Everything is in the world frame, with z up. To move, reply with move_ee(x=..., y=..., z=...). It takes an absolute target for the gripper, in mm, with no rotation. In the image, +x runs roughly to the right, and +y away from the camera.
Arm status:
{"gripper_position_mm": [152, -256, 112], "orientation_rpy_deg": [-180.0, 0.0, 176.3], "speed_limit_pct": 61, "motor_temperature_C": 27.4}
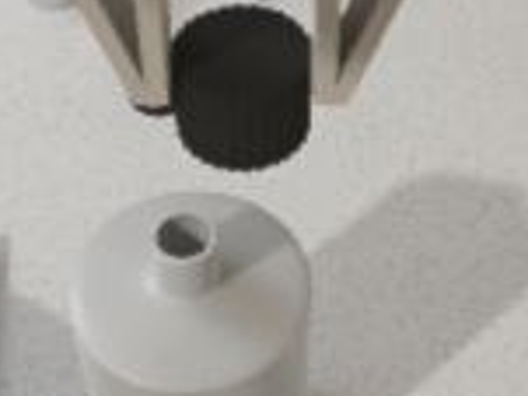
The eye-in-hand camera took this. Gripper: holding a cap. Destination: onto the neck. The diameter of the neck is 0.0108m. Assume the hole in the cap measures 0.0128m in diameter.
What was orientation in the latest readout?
[-180.0, 0.0, 176.3]
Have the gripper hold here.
move_ee(x=152, y=-256, z=112)
